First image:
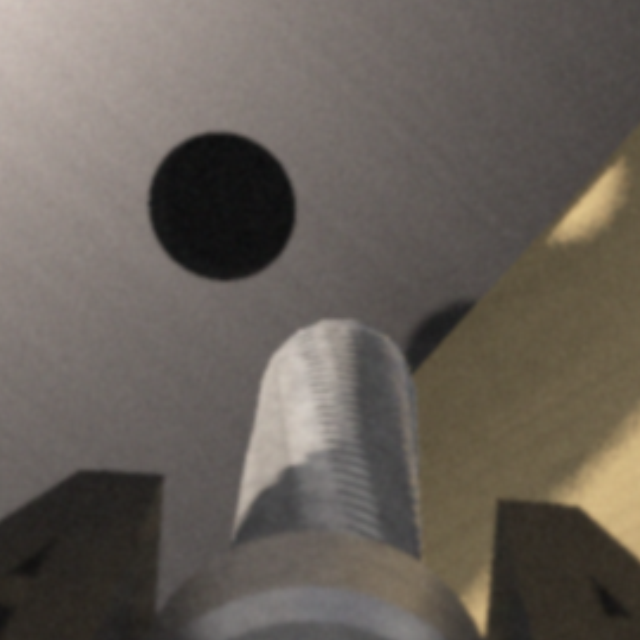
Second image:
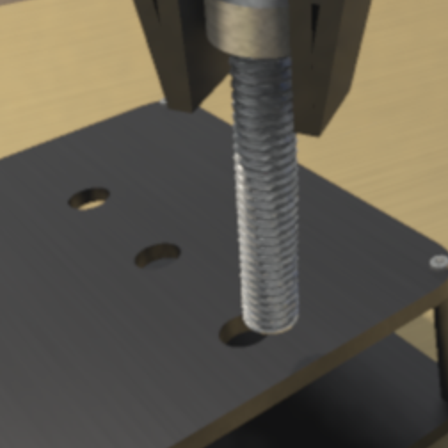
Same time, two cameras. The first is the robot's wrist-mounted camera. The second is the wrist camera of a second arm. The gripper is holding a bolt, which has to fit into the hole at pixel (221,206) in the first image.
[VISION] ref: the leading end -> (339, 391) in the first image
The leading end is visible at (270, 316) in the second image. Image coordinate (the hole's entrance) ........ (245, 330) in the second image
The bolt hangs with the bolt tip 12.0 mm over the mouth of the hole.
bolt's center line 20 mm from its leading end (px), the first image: (332, 478)
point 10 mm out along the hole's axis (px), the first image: (186, 228)
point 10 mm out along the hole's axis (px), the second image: (235, 290)
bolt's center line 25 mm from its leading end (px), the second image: (267, 202)
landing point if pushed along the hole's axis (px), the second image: (282, 366)
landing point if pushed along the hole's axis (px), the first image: (371, 353)
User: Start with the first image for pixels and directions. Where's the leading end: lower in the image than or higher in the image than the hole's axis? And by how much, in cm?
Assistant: 1.0 cm lower
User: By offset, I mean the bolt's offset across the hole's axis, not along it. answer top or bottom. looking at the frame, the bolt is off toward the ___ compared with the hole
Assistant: bottom
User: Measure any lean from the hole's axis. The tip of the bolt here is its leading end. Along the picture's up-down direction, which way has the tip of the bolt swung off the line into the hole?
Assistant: Upward
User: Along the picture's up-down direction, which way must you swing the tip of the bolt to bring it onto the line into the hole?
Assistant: Downward
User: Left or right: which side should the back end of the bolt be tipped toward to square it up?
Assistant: Left
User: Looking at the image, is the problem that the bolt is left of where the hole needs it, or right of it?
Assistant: It's right of it.
